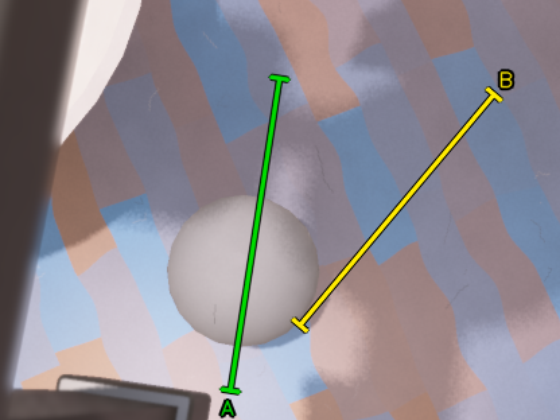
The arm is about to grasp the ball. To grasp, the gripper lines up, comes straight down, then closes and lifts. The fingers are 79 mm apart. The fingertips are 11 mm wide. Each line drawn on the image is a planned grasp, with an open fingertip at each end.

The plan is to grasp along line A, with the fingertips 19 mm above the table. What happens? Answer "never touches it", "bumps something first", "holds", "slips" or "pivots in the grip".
holds
